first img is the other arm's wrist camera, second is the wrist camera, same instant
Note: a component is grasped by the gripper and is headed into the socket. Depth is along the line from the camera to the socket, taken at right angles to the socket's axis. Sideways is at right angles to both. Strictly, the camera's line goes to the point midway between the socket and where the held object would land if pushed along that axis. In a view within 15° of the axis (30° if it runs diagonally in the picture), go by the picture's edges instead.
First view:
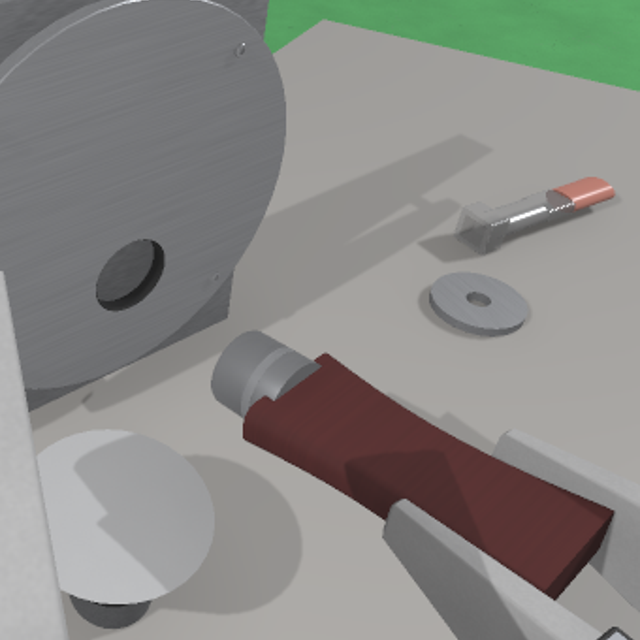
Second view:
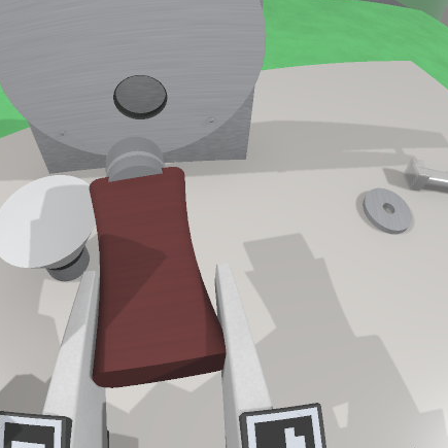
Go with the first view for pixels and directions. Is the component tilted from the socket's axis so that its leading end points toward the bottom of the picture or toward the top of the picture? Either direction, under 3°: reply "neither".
down
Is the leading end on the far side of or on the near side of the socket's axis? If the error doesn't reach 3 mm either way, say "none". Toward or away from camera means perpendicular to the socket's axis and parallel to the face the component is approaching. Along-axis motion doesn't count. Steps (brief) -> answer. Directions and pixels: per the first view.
The first view: leading end at (238, 365), socket at (130, 276)
The second view: leading end at (134, 159), socket at (140, 98)
Let g be the gap along the axis, d the offset away from the first view's camera, and s the offset downward in the first view
s ≈ -1.4 mm
In the first view it looks 41.0 mm out along the axis: 0.79 g + 0.62 d = 41.0
In the second view it looks -0.6 mm across the axis (right is positive): 0.73 d - 0.69 s = -0.6
Solving: g = 53.6 mm, d = -2.1 mm
=> none
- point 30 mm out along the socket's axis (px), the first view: (186, 325)
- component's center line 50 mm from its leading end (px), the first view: (393, 461)
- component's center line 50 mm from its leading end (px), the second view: (145, 249)
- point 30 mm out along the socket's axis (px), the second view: (137, 130)
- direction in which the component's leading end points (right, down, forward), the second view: [-0.16, -0.78, 0.61]
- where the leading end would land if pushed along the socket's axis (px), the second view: (139, 94)
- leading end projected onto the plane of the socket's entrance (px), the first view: (130, 270)
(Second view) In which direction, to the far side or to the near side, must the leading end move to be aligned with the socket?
far side
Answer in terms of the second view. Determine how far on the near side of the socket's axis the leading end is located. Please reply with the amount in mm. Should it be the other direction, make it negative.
2.6
